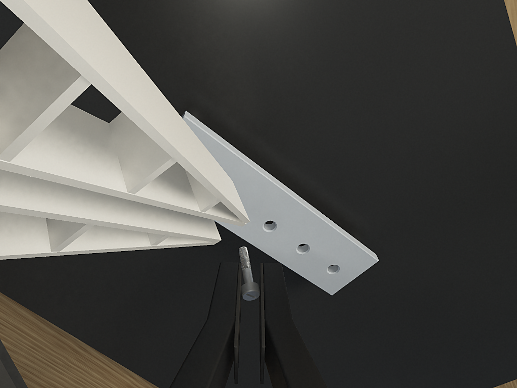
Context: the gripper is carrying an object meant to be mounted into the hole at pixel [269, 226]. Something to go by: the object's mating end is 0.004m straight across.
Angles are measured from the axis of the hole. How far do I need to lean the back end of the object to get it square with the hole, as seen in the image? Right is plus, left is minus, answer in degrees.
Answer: -6°
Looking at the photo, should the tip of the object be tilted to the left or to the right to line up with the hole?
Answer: To the right.
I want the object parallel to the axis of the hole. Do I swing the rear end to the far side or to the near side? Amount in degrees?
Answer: 11 degrees to the near side
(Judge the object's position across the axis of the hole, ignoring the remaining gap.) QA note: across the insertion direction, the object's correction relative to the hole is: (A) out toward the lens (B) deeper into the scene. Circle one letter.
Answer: A
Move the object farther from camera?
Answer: No
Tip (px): (243, 249)
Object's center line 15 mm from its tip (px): (247, 277)
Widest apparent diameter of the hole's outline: 12 px
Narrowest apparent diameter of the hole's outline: 9 px
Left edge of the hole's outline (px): (263, 226)
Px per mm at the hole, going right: 2.2
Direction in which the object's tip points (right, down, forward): [-0.17, -0.68, 0.72]
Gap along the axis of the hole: 6 mm
